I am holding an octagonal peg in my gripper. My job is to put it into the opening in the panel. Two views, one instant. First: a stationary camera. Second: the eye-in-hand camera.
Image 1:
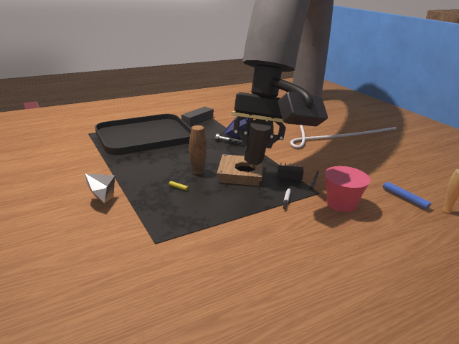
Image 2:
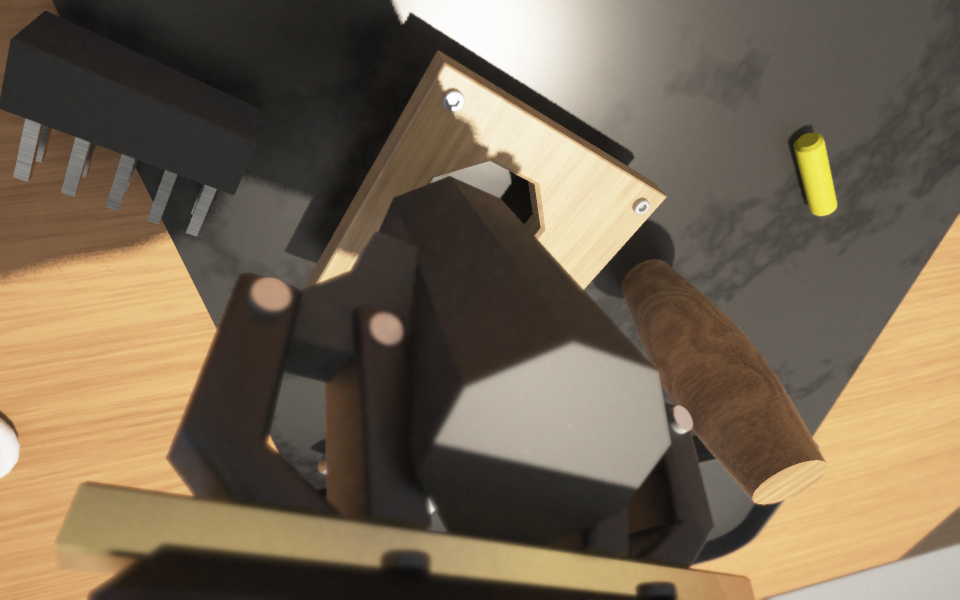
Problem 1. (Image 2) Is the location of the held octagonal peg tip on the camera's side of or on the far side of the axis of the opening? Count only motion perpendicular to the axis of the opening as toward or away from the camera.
camera's side
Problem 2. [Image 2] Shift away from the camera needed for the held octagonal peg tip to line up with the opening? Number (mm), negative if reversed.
9
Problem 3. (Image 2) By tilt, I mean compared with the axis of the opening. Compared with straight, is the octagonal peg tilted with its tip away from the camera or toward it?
It's tilted with its tip away from the camera.
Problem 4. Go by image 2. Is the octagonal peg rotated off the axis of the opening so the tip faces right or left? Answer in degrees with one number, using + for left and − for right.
5
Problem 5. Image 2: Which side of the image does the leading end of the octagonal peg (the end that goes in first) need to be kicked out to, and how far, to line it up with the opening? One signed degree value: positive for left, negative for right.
-5°
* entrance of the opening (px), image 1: (245, 166)
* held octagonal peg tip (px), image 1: (253, 158)
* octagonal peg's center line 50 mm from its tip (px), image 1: (258, 133)
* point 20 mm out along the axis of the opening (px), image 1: (246, 155)
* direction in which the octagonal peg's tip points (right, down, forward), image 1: [-0.12, 0.75, 0.65]
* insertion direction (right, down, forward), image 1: [-0.04, 0.88, 0.48]
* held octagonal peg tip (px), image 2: (445, 248)
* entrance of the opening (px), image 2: (476, 227)
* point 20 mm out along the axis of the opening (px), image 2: (496, 277)
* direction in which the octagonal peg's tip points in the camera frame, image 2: [-0.25, -0.45, 0.86]
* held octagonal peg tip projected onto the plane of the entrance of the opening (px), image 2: (433, 211)
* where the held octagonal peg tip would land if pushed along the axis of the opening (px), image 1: (252, 166)
